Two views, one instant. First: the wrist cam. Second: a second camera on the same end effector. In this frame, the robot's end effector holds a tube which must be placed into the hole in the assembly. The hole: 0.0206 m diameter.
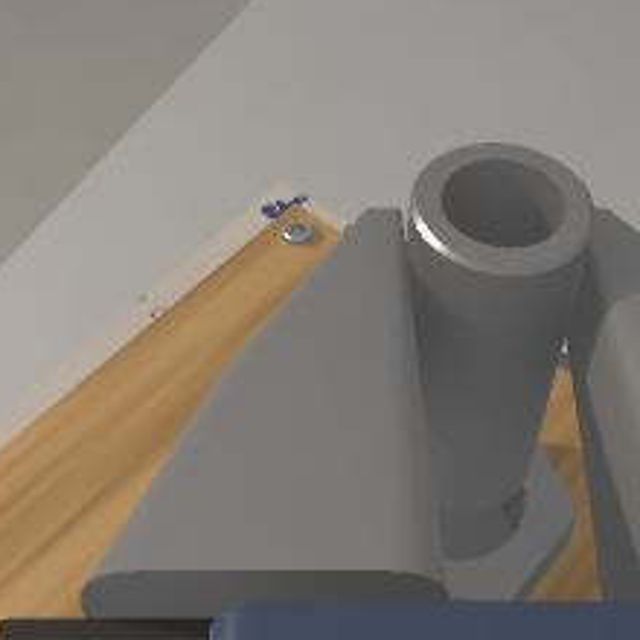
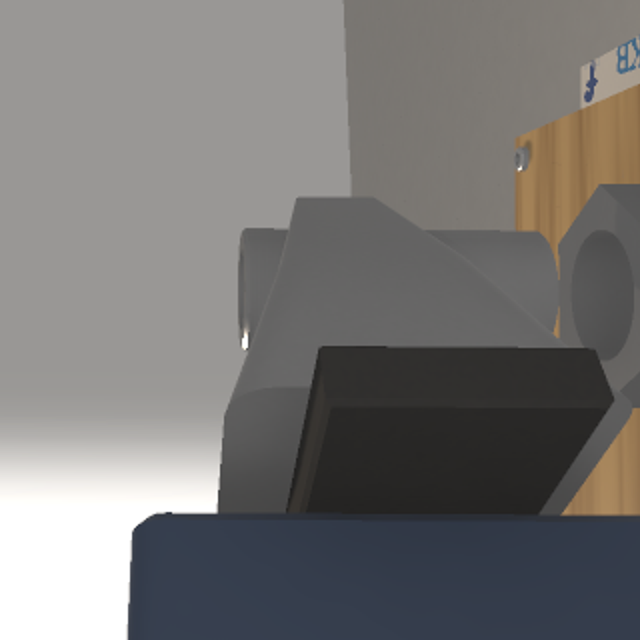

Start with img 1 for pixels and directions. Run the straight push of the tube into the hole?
Yes. It's lined up and straight, so push it straight in.
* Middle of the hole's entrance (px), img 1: [449, 491]
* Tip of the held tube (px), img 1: [458, 446]
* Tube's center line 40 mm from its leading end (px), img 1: [496, 239]
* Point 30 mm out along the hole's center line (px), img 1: [473, 359]
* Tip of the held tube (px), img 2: [532, 291]
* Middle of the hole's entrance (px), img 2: [600, 295]
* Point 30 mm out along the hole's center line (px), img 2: [409, 293]
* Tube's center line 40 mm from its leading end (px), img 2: [277, 289]
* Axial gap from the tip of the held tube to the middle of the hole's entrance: 10.6 mm
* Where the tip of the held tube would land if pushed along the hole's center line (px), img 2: [600, 292]
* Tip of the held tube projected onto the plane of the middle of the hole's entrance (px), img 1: [450, 489]
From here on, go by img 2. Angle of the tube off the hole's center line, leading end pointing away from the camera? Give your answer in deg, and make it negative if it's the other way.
0
